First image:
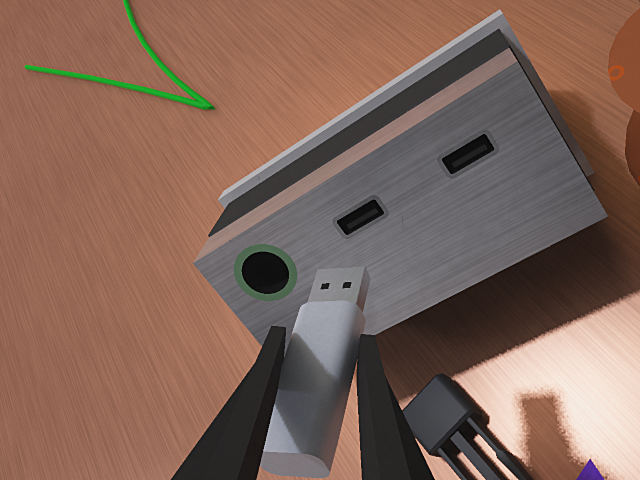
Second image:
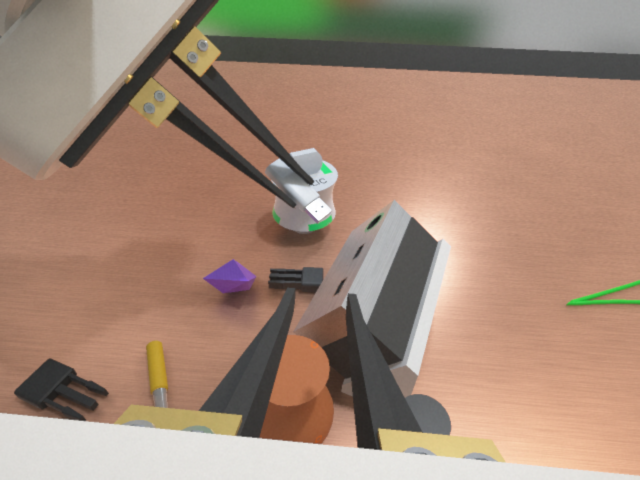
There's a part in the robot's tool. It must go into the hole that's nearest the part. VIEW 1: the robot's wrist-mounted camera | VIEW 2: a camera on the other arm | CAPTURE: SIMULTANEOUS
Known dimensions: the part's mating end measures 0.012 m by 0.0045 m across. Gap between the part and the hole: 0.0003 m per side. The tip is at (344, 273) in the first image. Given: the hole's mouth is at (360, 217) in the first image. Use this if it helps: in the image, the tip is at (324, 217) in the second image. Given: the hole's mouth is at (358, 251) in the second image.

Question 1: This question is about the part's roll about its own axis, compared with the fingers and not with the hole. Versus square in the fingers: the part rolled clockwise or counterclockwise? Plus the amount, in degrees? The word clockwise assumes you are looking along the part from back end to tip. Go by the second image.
counterclockwise, 22°
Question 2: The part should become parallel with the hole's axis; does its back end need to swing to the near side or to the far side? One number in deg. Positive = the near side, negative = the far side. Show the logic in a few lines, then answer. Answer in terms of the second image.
If it were straight, the part would be seen about 83° from end-on
It's seen about 103° from end-on
Its back end leans 103 - 83 = 20° to the far side, so its tip points to the near side
Final answer: 20
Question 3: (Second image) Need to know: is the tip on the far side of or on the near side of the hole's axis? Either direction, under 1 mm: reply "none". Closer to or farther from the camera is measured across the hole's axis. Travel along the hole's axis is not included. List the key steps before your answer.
The second image: tip at (324, 217), hole at (358, 251)
The first image: tip at (344, 273), hole at (360, 217)
Let g be the gap along the axis, d the offset away from the second image's camera, and s the offset downward in the second image
s ≈ -1.1 mm
In the second image it looks 29.9 mm out along the axis: 0.97 g + 0.25 d = 29.9
In the first image it looks 13.6 mm out along the axis: 0.41 g + 0.91 d + 0.07 s = 13.6
Solving: g = 30.5 mm, d = 1.3 mm
Final answer: far side
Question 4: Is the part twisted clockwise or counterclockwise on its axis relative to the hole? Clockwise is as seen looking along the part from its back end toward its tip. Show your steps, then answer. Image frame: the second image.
Across its tip, its midline runs from (318, 222) to (331, 211)
Matched to the hole, that would run from (319, 220) to (330, 213)
So it's rolled about 20° clockwise
Final answer: clockwise
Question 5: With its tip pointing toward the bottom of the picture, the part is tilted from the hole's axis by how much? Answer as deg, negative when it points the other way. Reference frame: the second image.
2
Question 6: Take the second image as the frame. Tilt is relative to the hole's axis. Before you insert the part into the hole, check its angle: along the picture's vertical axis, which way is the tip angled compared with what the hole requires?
Down
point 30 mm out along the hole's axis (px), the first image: (350, 269)
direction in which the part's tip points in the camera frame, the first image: [0.23, -0.70, 0.68]
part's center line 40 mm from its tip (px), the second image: (281, 174)
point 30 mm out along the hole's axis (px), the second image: (324, 219)
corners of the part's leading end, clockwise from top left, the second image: (318, 220), (332, 210), (330, 213), (317, 224)
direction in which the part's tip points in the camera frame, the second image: [0.69, 0.70, -0.19]
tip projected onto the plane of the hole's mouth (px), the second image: (359, 249)
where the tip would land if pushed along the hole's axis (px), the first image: (355, 219)
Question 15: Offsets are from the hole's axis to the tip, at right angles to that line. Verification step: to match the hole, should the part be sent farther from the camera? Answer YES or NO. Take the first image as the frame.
NO
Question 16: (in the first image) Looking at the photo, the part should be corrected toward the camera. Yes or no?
Yes
